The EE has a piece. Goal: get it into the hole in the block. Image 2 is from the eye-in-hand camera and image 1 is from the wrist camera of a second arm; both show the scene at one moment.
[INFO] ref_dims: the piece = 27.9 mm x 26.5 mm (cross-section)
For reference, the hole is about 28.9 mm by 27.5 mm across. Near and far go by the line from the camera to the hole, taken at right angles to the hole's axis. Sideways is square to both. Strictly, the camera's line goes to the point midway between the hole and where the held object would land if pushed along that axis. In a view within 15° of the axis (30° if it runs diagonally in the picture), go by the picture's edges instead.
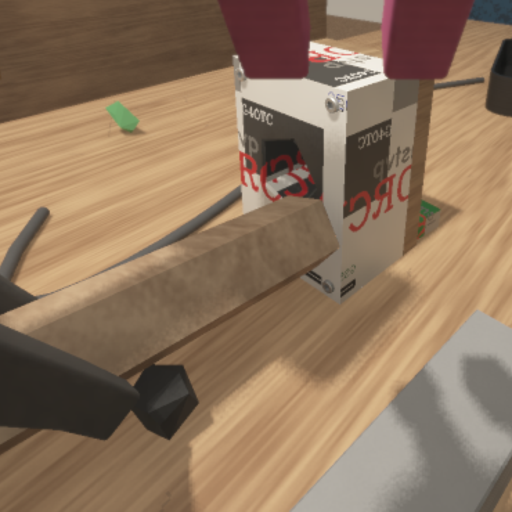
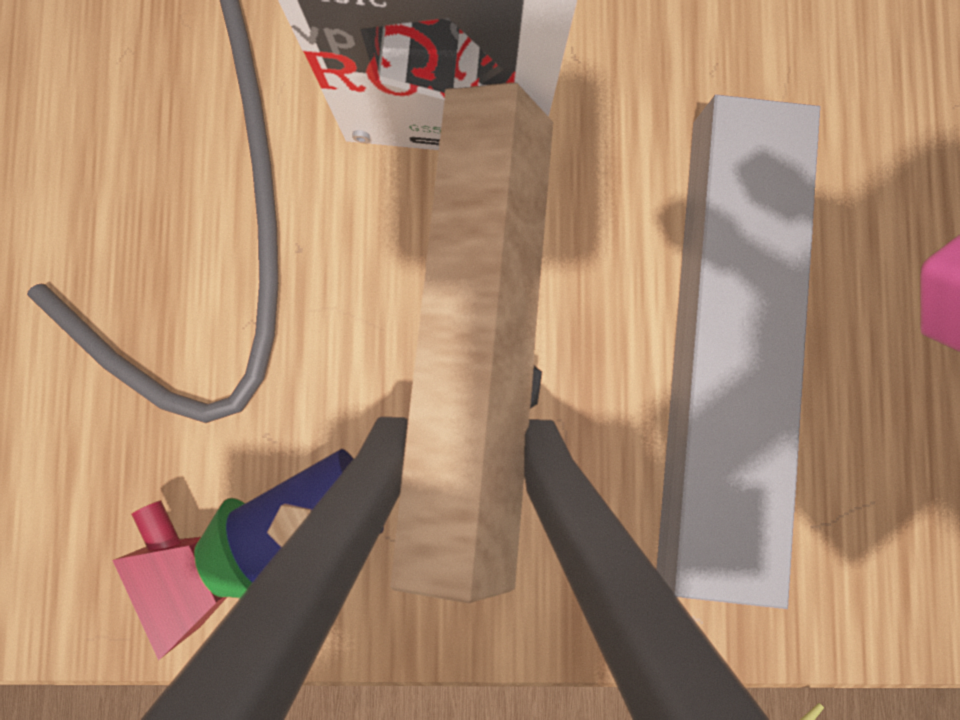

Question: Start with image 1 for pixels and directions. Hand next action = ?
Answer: Swing the piece's rear end 3 deg toward the bottom of the picture and 2 deg further from the camera, pivoting on its tip. Move the piece 2.20 cm toward the top of the picture and 0.16 cm further from the camera. Then push it straight in.
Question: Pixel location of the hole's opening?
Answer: [285, 173]
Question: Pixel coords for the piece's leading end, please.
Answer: [311, 228]
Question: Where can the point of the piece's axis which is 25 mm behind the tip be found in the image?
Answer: [255, 256]
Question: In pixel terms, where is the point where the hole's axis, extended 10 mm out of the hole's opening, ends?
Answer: [264, 183]
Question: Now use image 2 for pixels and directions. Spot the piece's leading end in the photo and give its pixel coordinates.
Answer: [494, 113]
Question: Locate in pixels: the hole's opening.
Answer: [428, 62]
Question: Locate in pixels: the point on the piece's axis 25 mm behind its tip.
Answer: [485, 209]
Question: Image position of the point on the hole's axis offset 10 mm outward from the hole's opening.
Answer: [424, 106]
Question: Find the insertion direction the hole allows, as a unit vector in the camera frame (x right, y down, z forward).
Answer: [0.09, -0.99, 0.08]
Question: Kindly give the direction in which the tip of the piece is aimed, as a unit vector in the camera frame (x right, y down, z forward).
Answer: [0.09, -0.99, 0.14]
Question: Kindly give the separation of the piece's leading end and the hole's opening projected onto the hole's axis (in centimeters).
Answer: 0.16
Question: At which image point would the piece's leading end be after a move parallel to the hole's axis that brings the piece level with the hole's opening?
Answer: [495, 106]
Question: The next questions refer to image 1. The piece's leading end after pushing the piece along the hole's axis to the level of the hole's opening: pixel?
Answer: [314, 226]
